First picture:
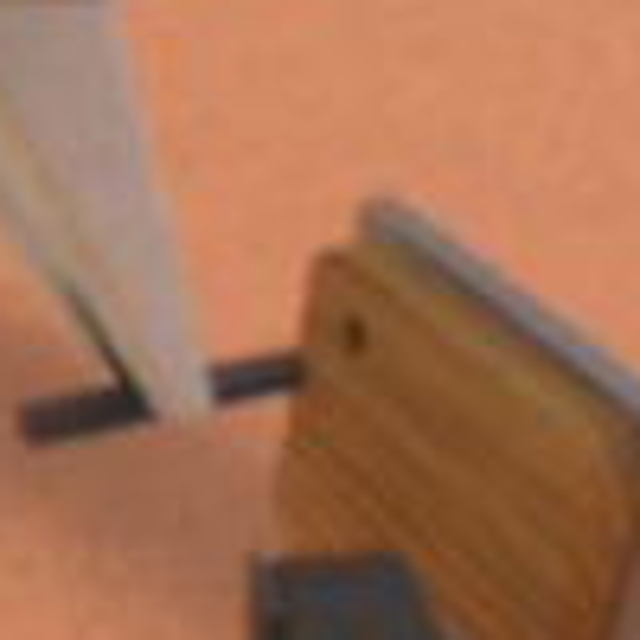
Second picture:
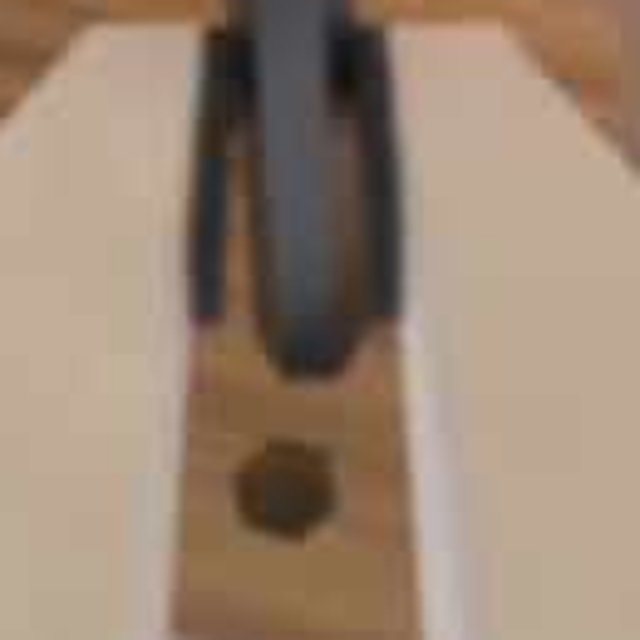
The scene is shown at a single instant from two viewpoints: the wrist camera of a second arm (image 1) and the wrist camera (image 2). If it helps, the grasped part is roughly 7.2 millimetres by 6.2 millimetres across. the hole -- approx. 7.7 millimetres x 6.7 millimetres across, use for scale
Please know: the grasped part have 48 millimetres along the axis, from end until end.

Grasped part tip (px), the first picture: (298, 367)
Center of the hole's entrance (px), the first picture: (354, 333)
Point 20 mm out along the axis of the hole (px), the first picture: (246, 354)
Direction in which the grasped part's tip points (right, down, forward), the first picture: [0.89, -0.20, 0.41]
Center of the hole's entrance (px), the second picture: (285, 488)
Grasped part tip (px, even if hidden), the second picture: (311, 342)
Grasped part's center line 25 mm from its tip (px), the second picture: (295, 80)
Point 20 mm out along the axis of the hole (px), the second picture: (278, 302)
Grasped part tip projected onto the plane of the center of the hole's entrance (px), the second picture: (313, 428)
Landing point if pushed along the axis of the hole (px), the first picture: (348, 357)
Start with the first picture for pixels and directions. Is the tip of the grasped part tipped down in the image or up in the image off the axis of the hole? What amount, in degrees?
Up, 1°
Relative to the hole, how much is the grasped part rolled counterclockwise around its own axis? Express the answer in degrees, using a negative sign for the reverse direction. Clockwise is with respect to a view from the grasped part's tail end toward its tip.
+18
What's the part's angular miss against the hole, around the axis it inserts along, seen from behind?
18 degrees counterclockwise
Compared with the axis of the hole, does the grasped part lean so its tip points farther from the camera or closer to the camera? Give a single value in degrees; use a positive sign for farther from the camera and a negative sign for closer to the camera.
+1
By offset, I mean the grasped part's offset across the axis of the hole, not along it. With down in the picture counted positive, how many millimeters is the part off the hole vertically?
3.6 mm
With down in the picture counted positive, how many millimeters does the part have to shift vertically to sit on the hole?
-3.6 mm
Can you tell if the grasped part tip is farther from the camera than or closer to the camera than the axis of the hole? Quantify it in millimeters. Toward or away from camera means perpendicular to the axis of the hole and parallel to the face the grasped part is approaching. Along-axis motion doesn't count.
Farther, 3.0 mm
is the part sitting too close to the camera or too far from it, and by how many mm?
too far from the camera, 3.0 mm
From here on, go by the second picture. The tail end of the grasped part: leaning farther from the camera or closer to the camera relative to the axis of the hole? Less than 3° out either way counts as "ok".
ok
